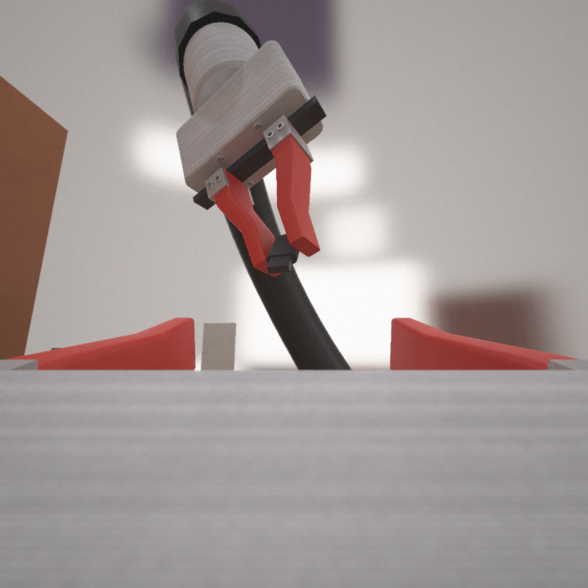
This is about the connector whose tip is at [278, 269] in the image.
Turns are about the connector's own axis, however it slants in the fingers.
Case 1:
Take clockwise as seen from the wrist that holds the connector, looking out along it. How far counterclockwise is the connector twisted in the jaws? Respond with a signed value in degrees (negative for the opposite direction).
25
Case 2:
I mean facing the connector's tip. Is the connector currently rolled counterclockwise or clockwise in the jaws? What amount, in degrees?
clockwise, 25°
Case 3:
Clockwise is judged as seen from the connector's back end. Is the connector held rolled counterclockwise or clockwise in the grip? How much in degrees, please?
counterclockwise, 25°
